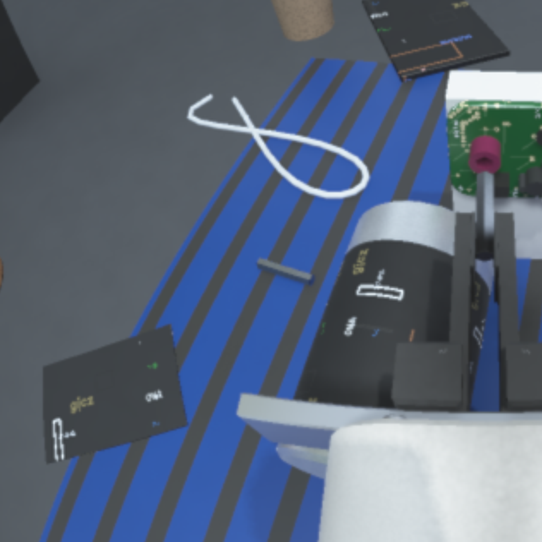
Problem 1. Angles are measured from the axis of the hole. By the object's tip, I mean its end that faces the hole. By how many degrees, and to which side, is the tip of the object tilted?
2.4° to the left
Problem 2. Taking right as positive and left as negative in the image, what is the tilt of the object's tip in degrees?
-2.4°
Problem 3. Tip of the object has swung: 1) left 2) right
1
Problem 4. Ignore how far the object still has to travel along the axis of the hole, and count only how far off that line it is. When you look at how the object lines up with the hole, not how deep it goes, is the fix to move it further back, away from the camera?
Yes
